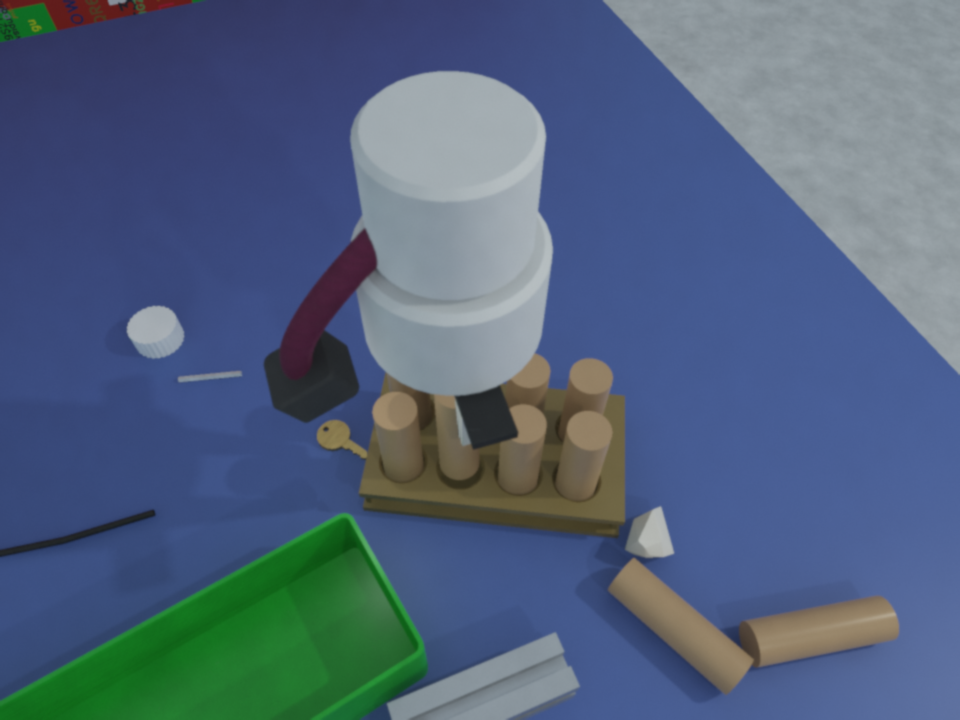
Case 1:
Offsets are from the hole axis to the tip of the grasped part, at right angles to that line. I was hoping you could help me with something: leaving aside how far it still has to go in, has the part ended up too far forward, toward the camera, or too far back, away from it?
back
